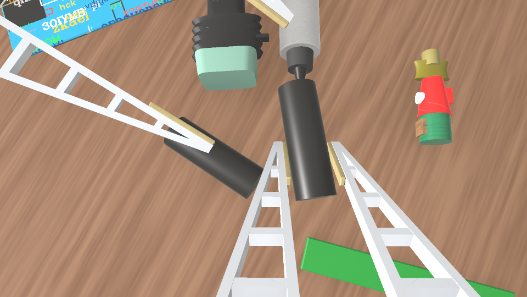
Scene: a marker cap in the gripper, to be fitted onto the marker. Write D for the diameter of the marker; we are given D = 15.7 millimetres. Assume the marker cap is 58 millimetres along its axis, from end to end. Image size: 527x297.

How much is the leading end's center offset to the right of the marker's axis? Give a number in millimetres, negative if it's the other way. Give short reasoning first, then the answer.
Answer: Leading end at [296, 87], marker at [300, 80]
Gap along the axis ≈ 8.6 mm
Pushed straight on, it lands at [296, 71]
Its miss has a component of 4.0 px to the left
Scale that way ≈ 1.85 px/mm
Offset = 4.0 / 1.85 = 2.2 mm
Answer: -2.2
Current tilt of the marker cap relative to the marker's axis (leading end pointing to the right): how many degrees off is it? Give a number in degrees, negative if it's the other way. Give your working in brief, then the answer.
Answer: Leading end at [296, 87]
50 mm back along its center line: [313, 182]
If it were straight, that would be at [297, 183]
The difference has a component of 15.5 px to the right
At about 2.06 px/mm, that's 15.5 / 2.06 = 7.5 mm
Its tail end leans asin(7.5 / 50) = 9° that way, so its leading end points to the left
Answer: -9
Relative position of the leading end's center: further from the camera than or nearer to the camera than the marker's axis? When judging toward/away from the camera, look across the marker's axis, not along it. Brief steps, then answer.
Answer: Leading end at [296, 87], marker at [300, 80]
Gap along the axis ≈ 8.6 mm
Pushed straight on, it lands at [296, 71]
Its miss has a component of 9.1 px nearer to the camera
Scale that way ≈ 0.78 px/mm
Offset = 9.1 / 0.78 = 11.7 mm
Answer: nearer
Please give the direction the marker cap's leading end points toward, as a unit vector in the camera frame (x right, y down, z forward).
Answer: [-0.14, -0.97, 0.21]
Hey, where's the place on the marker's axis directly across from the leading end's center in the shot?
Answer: [300, 95]
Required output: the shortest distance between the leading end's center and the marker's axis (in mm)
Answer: 12.0 mm
